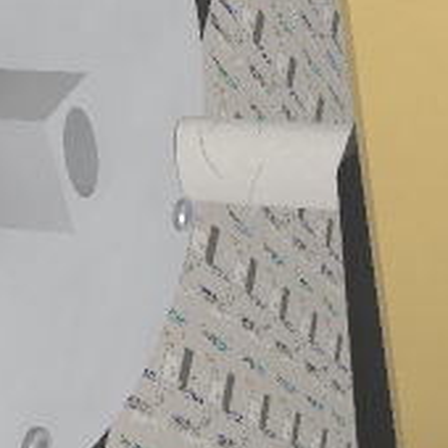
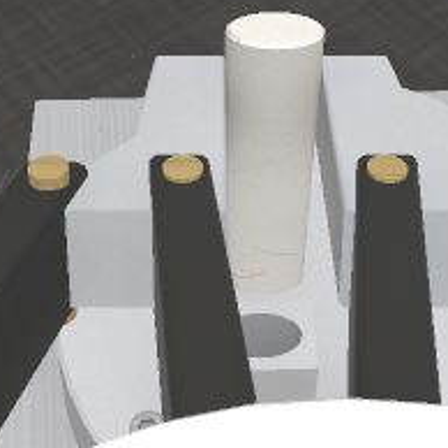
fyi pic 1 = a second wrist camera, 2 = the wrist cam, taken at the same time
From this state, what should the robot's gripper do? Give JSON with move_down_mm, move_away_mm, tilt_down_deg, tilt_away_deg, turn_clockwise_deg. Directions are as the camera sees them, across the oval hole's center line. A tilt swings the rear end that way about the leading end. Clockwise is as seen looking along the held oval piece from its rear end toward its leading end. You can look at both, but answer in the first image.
{"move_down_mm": 0.2, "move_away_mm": -0.2, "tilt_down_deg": 0, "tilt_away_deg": 0, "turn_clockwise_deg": -2}

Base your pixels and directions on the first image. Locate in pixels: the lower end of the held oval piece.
(185, 158)

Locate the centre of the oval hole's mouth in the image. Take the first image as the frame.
(81, 152)

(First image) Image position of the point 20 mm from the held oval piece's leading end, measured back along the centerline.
(325, 166)

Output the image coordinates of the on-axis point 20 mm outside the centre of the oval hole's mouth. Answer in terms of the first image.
(214, 161)

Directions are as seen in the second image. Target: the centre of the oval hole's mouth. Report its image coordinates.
(259, 335)

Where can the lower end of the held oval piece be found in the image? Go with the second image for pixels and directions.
(262, 277)

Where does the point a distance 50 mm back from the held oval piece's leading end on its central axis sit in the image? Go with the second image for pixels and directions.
(274, 50)

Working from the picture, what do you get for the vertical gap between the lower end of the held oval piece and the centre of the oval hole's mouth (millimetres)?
15.6 mm

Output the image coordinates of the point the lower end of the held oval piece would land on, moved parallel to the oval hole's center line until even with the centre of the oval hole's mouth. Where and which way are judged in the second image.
(259, 333)

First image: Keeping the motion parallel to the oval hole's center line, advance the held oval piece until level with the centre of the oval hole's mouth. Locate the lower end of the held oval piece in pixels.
(82, 151)

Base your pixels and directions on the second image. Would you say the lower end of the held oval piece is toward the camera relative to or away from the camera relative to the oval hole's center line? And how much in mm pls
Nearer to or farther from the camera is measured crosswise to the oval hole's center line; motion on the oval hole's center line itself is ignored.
Away, 0.2 mm
